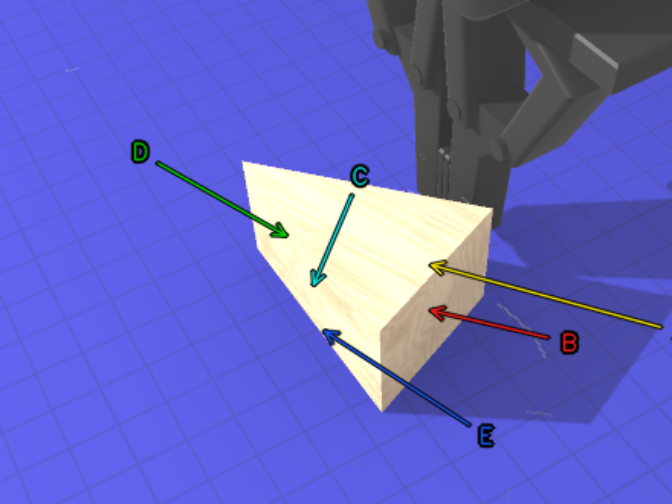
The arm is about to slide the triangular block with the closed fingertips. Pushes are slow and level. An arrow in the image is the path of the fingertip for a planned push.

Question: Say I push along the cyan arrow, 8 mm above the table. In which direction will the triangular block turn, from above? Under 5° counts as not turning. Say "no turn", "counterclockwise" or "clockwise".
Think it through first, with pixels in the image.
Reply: The push goes from (351, 195) to (313, 284).
In the image, it goes mostly down.
The center of mass is at (370, 274). Projected to the push's height, it's at (371, 295).
The push's line passes left of the center of mass.
Pushing down, left of the center of mass, turns it counterclockwise.
Answer: counterclockwise
